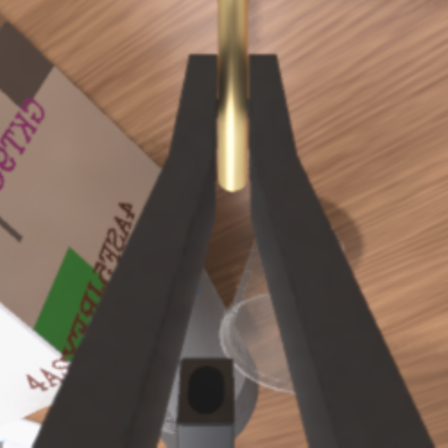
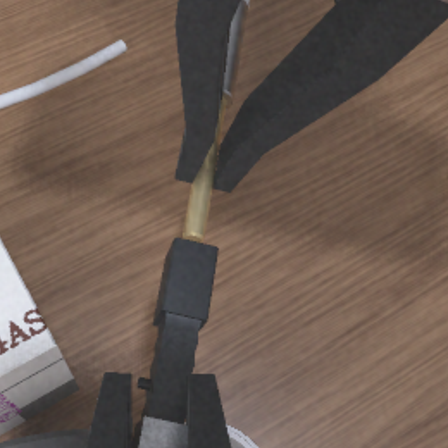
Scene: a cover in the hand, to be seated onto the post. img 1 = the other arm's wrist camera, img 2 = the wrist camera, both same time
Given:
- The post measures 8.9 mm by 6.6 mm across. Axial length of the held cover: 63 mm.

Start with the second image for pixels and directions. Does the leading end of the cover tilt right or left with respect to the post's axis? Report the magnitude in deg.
0°
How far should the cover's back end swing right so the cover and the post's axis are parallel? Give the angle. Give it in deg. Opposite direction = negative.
0
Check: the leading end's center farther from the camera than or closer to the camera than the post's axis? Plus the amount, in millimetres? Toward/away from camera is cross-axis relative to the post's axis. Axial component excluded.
closer, 36.2 mm
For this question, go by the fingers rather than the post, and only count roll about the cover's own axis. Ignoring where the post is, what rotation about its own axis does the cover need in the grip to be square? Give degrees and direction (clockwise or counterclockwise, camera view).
10° counterclockwise
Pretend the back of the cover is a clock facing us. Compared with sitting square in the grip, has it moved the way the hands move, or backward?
It has moved the way the hands move, 10°.
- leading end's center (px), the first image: [206, 389]
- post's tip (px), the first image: [232, 179]
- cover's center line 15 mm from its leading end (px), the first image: [207, 439]
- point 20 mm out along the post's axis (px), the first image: [232, 243]
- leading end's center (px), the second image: [191, 251]
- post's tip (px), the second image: [192, 240]
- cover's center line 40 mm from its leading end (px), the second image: [164, 411]
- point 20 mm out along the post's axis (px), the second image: [182, 299]
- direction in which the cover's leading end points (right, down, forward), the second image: [0.18, -0.88, 0.44]
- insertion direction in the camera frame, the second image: [0.18, -0.88, 0.44]
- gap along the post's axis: 20.0 mm
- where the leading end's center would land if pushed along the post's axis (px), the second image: [203, 183]
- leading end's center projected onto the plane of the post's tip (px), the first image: [204, 316]
